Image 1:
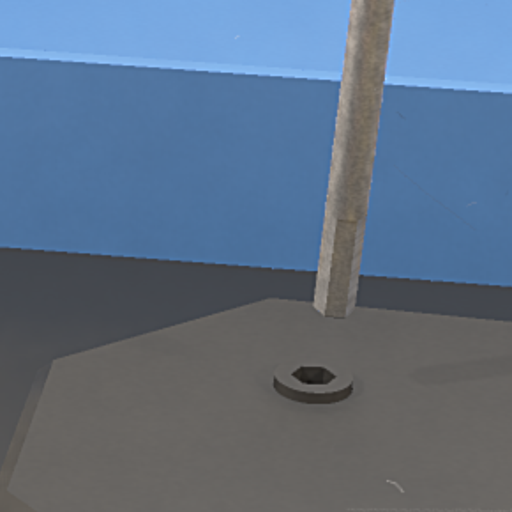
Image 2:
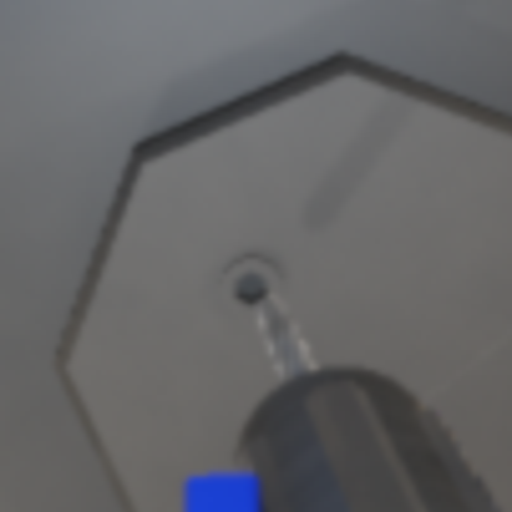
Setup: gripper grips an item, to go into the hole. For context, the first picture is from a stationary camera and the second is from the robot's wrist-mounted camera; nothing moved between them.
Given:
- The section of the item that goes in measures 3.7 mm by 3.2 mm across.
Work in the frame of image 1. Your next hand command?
Tilt the item's back end 2.6° to the left and 4.9° further from the camera, pivoting on its tip. Move the item 1.4 mm to the left and 1.5 mm further from the camera. Then slide it straight in.
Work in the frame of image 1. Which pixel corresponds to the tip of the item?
(333, 309)
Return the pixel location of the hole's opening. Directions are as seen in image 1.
(313, 375)
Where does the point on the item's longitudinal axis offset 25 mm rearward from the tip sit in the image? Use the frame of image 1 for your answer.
(365, 56)
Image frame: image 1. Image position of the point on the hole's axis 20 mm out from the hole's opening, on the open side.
(328, 169)
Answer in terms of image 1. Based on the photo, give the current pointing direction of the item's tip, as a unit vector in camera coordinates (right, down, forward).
[-0.07, 0.90, 0.43]
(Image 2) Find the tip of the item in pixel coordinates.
(270, 308)
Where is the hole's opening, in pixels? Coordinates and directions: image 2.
(251, 288)
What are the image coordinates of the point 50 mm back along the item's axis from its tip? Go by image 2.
(335, 461)
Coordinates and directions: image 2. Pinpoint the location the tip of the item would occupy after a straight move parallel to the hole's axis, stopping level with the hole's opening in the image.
(268, 294)
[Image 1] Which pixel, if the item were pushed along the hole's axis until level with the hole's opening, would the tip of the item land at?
(328, 384)
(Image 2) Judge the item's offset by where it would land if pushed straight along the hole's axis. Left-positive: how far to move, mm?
1.9 mm
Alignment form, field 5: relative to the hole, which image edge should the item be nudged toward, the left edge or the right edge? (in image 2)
Left edge
